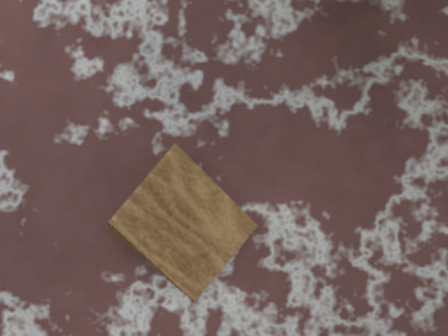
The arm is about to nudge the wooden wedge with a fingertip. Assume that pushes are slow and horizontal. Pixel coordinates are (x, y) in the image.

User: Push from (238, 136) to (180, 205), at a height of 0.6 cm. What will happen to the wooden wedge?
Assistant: It slides along with almost no turn.
